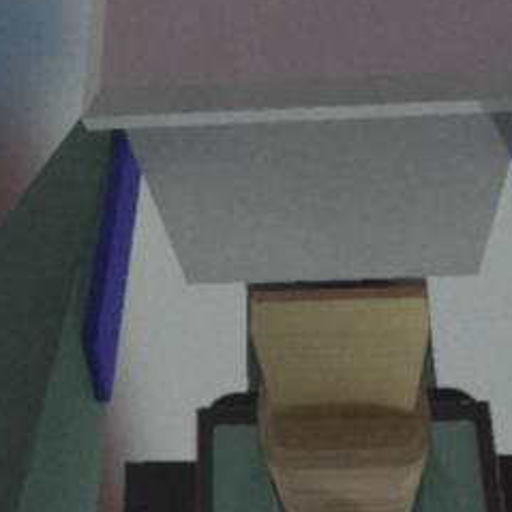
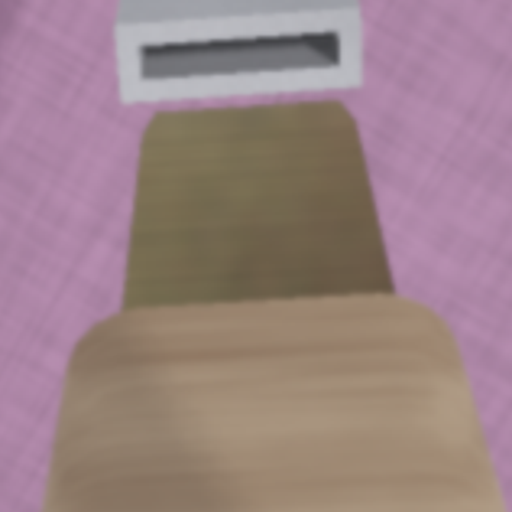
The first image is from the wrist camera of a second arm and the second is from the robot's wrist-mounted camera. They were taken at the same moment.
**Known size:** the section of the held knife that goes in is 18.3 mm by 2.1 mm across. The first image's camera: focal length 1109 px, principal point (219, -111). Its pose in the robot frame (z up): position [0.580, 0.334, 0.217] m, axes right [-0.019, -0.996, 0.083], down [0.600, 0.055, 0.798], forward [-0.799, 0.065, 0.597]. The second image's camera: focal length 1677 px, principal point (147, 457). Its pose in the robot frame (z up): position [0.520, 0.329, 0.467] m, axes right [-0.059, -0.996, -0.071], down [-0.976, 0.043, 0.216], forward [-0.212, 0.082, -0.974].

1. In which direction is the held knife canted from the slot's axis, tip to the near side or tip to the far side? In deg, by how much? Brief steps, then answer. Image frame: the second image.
Tip at (247, 111)
50 mm back along its center line: (260, 358)
If it were straight, that would be at (260, 358)
The difference has a component of 0.0 px to the near side
At about 14.3 px/mm, that's 0.0 / 14.3 = 0.0 mm
Its rear end leans asin(0.0 / 50) = 0° that way
So: 0°
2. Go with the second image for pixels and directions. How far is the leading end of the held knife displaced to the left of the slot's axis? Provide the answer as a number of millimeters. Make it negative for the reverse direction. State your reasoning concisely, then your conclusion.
Tip at (247, 111), slot at (238, 56)
Gap along the axis ≈ 17.6 mm
Pushed straight in, it lands at (244, 55)
Its miss has a component of 5.7 px right
Scale that way ≈ 10.18 px/mm
Offset = 5.7 / 10.18 = 0.6 mm
So: -0.6
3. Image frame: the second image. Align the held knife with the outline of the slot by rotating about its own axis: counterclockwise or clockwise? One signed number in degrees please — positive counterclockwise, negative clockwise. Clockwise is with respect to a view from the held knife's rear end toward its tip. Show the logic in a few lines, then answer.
Across its tip, its midline runs from (155, 117) to (340, 104)
Matched to the slot, that would run from (155, 117) to (340, 104)
So it's rolled about 0°
So: 0
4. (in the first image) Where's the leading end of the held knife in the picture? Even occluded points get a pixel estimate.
(337, 294)
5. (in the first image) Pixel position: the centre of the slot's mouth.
(328, 233)
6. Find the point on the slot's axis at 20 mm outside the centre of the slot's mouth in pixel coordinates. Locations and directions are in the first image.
(332, 301)
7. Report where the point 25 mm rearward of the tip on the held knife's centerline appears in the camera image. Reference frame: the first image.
(340, 358)
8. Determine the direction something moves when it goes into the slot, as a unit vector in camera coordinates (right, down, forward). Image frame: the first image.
[-0.10, -0.59, -0.80]
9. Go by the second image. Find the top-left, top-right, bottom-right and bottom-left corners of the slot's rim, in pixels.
(137, 45), (339, 30), (340, 66), (140, 80)
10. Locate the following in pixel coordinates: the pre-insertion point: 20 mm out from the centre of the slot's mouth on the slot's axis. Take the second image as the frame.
(241, 120)
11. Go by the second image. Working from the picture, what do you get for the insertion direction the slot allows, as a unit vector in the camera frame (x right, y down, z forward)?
[0.04, -0.49, 0.87]
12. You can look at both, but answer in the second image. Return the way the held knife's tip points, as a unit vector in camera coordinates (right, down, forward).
[0.04, -0.49, 0.87]
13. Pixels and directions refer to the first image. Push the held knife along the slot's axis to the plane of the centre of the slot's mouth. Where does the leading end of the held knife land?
(335, 233)
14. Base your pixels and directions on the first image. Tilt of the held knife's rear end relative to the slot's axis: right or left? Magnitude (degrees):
0°
